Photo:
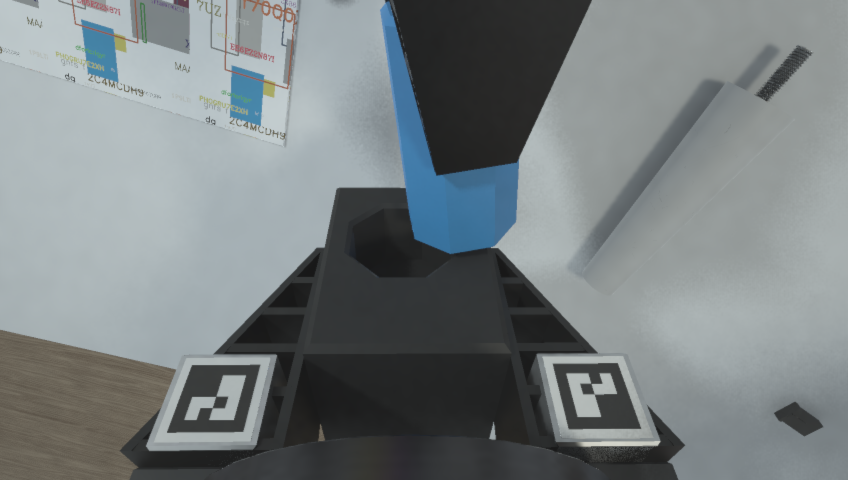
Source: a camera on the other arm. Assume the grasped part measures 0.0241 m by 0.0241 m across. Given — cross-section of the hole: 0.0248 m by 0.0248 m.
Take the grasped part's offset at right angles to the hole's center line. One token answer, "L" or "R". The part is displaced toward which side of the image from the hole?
R

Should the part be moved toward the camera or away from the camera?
toward the camera

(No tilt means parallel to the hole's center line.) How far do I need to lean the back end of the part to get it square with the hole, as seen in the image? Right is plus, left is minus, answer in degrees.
7°
